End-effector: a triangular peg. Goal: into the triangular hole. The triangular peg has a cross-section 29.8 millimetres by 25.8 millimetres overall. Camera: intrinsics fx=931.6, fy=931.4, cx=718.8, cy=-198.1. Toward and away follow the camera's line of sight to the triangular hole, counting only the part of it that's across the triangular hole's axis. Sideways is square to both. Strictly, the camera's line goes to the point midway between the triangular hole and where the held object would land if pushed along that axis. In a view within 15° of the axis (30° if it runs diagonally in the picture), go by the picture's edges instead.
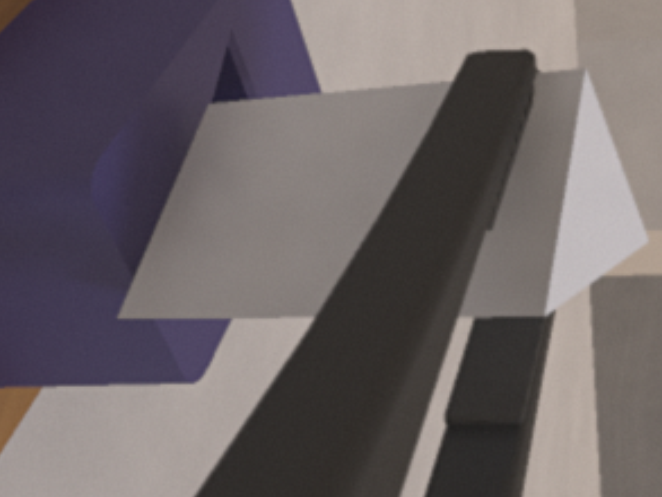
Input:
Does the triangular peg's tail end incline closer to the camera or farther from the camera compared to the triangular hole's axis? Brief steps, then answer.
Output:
If it were straight, the triangular peg would be seen about 61° from end-on
It's seen about 43° from end-on
Its tail end leans 61 - 43 = 18° closer to the camera, so its tip points farther from the camera
Final answer: Closer
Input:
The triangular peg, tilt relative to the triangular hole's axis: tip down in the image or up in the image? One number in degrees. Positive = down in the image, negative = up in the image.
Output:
1
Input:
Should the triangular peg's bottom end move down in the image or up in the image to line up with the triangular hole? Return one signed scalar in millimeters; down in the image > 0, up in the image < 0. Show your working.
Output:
Tip at (209, 221), triangular hole at (233, 146)
Gap along the axis ≈ 3.8 mm
Pushed straight in, it lands at (184, 222)
Its miss has a component of 76.0 px down in the image
Scale that way ≈ 6.85 px/mm
Offset = 76.0 / 6.85 = 11.1 mm
Final answer: -11.1
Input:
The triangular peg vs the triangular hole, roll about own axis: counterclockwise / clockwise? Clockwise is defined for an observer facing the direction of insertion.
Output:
Clockwise
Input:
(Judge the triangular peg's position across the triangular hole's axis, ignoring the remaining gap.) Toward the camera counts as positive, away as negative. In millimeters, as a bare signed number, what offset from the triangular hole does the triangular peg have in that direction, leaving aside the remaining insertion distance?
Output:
10.6
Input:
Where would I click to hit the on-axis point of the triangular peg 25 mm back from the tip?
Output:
(343, 215)
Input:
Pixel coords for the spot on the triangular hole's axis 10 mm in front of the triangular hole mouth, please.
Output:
(292, 144)
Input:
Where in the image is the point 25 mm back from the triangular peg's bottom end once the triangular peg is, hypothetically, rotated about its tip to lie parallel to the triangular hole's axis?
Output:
(371, 217)
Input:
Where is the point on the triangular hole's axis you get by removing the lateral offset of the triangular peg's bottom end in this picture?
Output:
(256, 145)
